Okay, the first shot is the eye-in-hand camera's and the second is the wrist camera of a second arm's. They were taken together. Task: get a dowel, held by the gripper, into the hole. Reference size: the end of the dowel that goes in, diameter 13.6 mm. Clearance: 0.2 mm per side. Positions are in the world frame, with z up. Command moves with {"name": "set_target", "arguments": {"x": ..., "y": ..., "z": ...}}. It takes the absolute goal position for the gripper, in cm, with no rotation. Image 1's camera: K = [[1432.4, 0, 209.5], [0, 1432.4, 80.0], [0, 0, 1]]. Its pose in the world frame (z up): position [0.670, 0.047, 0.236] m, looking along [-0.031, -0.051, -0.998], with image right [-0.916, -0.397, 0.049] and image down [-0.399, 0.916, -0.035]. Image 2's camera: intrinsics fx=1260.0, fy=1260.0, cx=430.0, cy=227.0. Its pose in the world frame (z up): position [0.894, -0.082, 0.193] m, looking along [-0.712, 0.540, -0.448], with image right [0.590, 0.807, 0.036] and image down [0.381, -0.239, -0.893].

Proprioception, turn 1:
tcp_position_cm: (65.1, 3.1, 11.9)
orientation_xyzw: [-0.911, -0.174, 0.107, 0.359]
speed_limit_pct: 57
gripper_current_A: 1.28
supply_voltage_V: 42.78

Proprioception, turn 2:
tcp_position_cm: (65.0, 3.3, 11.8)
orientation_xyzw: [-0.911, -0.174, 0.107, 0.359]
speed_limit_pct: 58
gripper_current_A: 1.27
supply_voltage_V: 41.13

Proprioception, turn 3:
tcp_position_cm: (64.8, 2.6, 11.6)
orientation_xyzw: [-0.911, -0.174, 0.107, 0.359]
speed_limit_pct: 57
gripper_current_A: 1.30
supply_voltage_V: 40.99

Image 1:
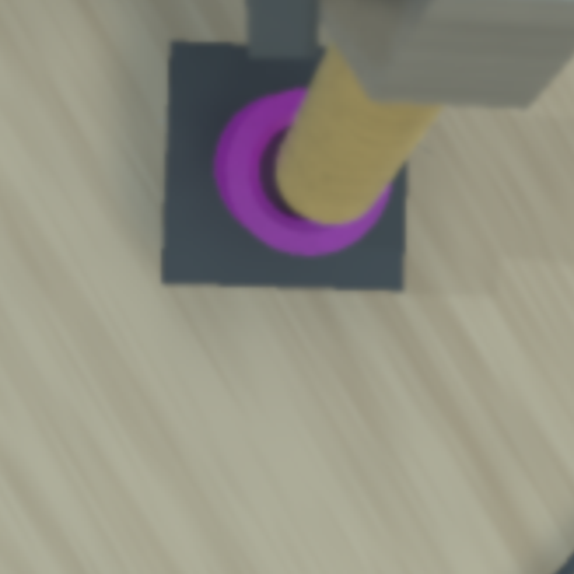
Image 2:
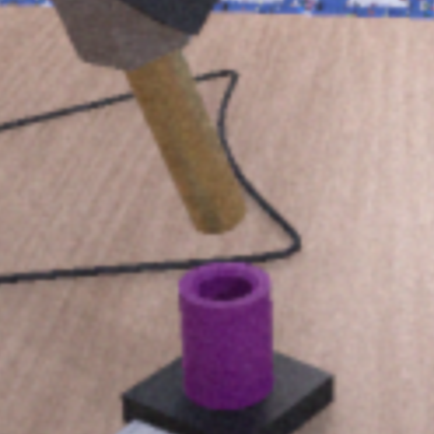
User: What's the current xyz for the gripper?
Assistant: (64.8, 2.6, 11.6)
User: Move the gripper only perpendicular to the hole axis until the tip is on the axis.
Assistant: {"name": "set_target", "arguments": {"x": 64.8, "y": 2.6, "z": 11.6}}
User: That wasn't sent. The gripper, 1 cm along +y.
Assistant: {"name": "set_target", "arguments": {"x": 64.8, "y": 3.6, "z": 11.6}}
